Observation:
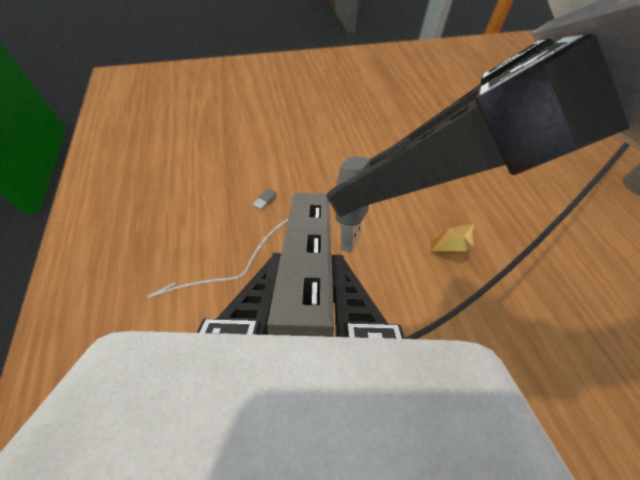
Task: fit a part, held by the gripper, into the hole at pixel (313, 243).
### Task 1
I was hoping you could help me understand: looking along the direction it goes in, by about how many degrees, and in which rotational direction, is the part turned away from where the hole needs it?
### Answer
21° clockwise

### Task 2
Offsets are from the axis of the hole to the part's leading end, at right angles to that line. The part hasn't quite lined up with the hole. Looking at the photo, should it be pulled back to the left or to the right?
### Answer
It should be pulled back to the left.

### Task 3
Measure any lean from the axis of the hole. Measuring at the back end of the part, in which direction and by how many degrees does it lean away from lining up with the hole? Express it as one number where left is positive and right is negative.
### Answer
+2°

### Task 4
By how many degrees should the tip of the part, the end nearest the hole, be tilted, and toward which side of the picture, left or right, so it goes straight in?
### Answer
2° to the left
